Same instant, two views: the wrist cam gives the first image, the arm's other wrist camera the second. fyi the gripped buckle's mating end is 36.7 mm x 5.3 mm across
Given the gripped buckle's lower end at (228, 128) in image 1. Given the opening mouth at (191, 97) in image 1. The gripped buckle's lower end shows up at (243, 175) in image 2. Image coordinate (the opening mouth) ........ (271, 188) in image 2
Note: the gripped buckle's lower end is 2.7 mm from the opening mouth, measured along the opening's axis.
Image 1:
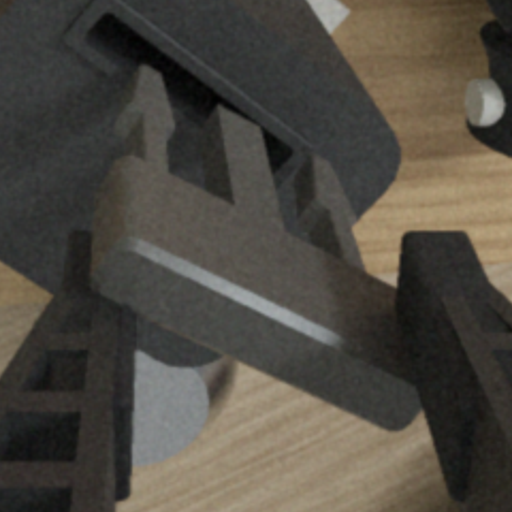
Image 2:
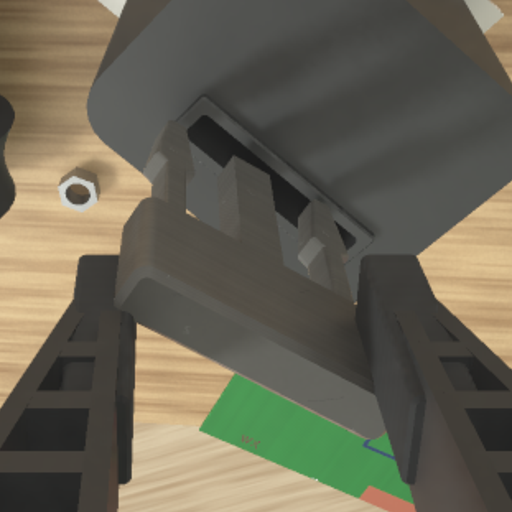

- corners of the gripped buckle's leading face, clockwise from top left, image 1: (141, 63), (331, 163), (312, 189), (122, 91)
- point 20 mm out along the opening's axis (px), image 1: (211, 163)
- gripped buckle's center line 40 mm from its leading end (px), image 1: (260, 299)
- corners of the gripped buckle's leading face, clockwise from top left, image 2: (169, 118), (330, 207), (313, 229), (153, 141)
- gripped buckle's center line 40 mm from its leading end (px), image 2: (259, 322)
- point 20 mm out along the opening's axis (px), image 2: (272, 254)
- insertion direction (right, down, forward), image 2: [0.11, -0.39, 0.91]
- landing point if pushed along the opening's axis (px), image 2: (243, 167)
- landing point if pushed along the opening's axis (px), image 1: (226, 119)

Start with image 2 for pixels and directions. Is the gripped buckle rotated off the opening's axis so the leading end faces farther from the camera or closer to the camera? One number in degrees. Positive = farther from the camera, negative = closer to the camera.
1.4

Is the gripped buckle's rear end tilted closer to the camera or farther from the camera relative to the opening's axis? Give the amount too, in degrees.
closer, 1.4°

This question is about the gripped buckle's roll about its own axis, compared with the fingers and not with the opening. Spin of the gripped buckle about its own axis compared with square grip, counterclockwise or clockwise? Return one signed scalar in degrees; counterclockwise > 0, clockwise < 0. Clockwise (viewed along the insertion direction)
-30.9

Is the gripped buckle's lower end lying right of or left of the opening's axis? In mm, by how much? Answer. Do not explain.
left, 5.1 mm

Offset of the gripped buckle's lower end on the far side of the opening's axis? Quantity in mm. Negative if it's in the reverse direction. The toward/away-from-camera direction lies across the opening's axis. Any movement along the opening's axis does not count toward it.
-4.2

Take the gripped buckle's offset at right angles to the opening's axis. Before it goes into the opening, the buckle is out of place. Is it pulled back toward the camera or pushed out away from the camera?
Pulled back

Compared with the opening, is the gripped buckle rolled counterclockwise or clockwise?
counterclockwise

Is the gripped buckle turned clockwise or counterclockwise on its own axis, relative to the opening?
counterclockwise

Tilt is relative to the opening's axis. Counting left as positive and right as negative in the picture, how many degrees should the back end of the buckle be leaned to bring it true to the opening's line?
4.2°

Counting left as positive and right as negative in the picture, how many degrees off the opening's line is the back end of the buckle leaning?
-4.2°
